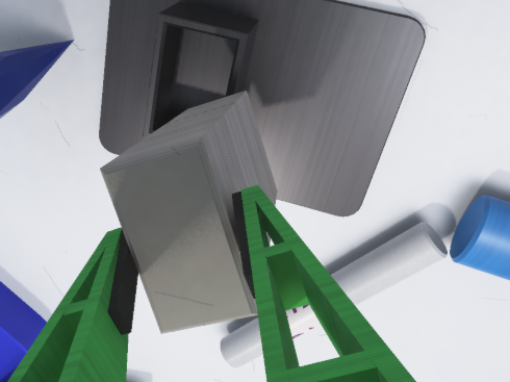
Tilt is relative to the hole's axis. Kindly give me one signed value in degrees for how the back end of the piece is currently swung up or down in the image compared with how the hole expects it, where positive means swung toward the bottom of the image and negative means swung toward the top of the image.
-12°
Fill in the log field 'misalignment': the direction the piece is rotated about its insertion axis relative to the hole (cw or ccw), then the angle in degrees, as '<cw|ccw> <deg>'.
ccw 31
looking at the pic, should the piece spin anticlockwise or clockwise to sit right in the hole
clockwise
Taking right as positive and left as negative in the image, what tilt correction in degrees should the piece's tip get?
3°
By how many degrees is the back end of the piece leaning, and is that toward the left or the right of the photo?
3°, toward the right.
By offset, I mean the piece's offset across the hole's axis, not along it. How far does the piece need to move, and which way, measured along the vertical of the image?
16.0 mm toward the top
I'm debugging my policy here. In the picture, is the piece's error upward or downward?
Downward
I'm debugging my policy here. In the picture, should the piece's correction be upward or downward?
Upward
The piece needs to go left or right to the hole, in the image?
Left
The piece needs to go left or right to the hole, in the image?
Left
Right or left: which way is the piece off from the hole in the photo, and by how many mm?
Right, 15.9 mm
